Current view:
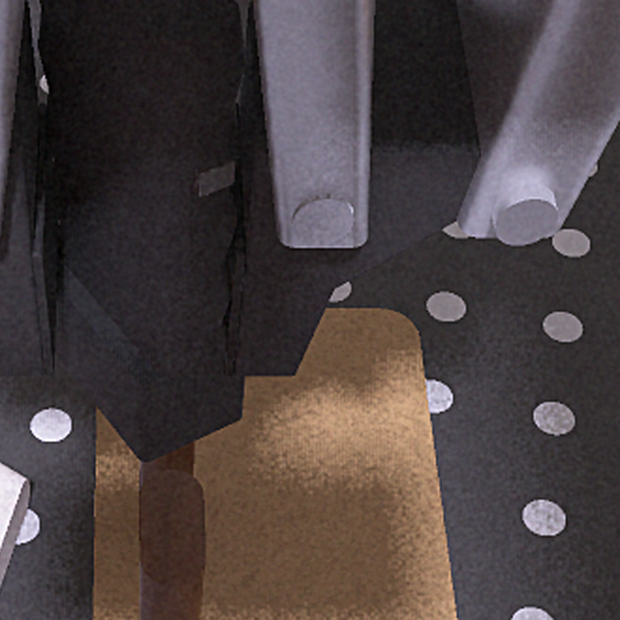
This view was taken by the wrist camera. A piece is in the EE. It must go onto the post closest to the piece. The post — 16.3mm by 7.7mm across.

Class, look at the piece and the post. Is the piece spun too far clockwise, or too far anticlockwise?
anticlockwise

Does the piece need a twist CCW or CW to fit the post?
It needs a 31° twist CW.

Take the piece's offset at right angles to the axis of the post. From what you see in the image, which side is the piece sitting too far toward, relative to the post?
The left

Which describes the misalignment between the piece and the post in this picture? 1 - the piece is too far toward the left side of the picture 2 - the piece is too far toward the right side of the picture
1

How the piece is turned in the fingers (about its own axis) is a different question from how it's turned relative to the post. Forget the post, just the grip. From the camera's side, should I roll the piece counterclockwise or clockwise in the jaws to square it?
clockwise

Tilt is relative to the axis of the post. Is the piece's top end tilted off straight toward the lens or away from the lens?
Away from the lens, 6 degrees.

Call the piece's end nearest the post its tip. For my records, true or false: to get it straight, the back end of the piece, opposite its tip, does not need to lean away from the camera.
True

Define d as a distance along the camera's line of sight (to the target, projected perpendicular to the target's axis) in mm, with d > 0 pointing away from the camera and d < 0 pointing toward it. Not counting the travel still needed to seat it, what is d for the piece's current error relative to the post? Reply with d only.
1.9
